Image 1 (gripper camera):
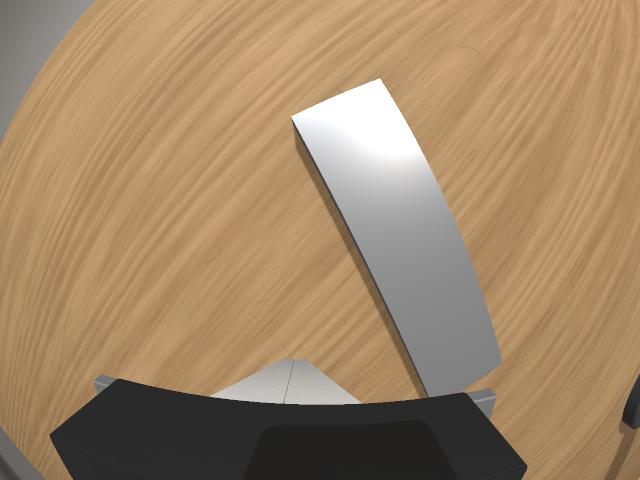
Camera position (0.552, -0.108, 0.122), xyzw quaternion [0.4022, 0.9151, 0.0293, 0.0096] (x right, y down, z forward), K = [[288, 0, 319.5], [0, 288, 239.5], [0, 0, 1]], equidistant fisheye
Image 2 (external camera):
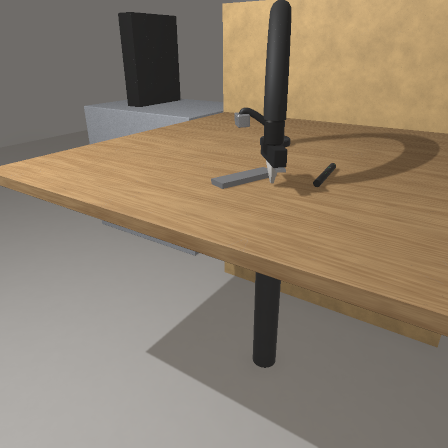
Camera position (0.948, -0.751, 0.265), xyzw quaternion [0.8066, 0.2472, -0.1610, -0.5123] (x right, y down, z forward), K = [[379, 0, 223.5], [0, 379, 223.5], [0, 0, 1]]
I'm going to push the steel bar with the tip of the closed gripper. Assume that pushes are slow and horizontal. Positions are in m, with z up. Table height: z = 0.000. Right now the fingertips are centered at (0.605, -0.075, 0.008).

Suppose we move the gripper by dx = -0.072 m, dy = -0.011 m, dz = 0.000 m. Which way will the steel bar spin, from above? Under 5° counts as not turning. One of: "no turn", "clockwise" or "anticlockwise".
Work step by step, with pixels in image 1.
The push goes from (294, 363) to (392, 224).
In image 1, it goes mostly up.
The center of mass is at (414, 253).
The push's line passes left of the center of mass.
Pushing up, left of the center of mass, turns it clockwise.
Answer: clockwise

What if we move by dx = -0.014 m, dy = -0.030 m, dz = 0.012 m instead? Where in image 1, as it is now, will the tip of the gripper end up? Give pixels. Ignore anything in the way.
(256, 303)
